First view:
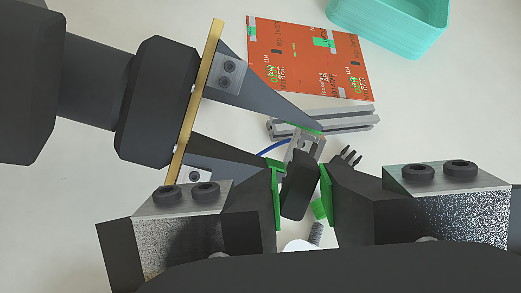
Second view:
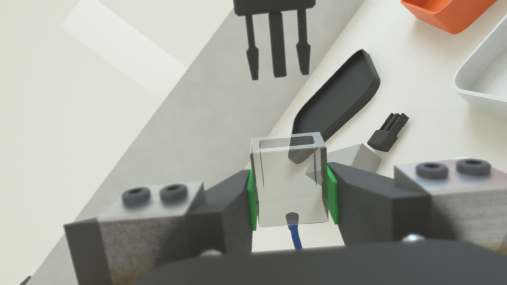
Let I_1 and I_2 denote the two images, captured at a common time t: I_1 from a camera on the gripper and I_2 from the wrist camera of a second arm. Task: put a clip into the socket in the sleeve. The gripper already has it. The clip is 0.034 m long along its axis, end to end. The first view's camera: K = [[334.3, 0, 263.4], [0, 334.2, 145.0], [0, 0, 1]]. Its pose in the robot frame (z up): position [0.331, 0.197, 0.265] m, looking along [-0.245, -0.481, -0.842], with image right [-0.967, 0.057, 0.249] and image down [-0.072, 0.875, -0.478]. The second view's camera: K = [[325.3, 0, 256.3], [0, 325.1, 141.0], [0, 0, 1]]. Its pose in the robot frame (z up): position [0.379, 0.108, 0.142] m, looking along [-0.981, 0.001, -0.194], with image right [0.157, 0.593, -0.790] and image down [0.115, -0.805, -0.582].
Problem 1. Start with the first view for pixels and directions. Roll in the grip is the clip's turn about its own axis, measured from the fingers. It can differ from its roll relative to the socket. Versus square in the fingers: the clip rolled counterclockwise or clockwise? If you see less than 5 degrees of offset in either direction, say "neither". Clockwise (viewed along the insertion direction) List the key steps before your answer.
Across its tip, its midline runs from (287, 164) to (301, 169)
Square in the fingers, that would run from (287, 167) to (302, 165)
So it's rolled about 25° clockwise
Final answer: clockwise
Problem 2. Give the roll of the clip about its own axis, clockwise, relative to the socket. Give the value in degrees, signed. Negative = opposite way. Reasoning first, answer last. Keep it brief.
Across its tip, its midline runs from (287, 164) to (301, 169)
Matched to the socket, that would run from (287, 164) to (301, 169)
So it's rolled about 0°
Final answer: 0
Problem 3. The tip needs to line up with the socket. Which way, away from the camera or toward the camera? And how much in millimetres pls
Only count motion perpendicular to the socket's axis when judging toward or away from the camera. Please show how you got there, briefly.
The first view: tip at (294, 166), socket at (305, 158)
The second view: tip at (279, 75), socket at (286, 141)
Let g be the gap along the axis, d the offset away from the first view's camera, and s the offset to the right in the first view
s ≈ -6.3 mm
In the first view it looks 2.4 mm out along the axis: 0.29 g + 0.96 d + 0.06 s = 2.4
In the second view it looks 21.3 mm out along the axis: 0.92 g + 0.23 d + 0.32 s = 21.3
Solving: g = 26.6 mm, d = -5.2 mm
Final answer: away, 5.2 mm
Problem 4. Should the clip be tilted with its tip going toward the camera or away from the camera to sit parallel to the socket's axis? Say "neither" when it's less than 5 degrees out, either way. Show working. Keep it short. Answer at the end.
Tip at (294, 166)
30 mm back along its center line: (298, 189)
If it were straight, that would be at (298, 189)
The difference has a component of 0.0 px toward the camera
At about 2.38 px/mm, that's 0.0 / 2.38 = 0.0 mm
Its rear end leans asin(0.0 / 30) = 0° that way
Final answer: neither
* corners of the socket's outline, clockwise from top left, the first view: (305, 139), (319, 144), (305, 176), (291, 172)
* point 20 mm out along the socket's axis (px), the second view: (282, 89)
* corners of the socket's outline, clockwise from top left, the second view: (259, 140), (312, 135), (315, 143), (259, 148)
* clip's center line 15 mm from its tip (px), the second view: (275, 25)
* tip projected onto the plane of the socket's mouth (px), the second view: (285, 151)
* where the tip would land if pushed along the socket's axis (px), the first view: (292, 152)
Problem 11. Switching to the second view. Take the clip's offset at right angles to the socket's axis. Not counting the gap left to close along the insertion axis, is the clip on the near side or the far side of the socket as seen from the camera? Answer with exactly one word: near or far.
near
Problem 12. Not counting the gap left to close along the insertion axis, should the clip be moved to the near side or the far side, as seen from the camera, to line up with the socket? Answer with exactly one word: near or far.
far
